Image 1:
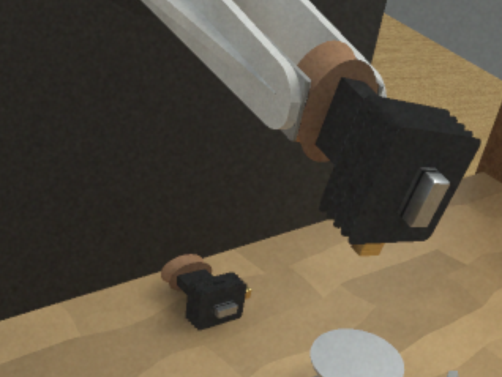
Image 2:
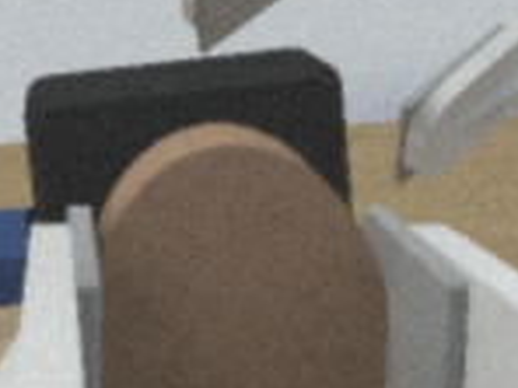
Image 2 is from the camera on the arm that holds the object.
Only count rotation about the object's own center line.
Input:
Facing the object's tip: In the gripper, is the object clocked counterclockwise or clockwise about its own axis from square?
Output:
clockwise
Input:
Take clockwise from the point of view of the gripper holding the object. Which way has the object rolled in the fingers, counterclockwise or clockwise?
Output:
counterclockwise
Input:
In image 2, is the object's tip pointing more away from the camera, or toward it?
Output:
away
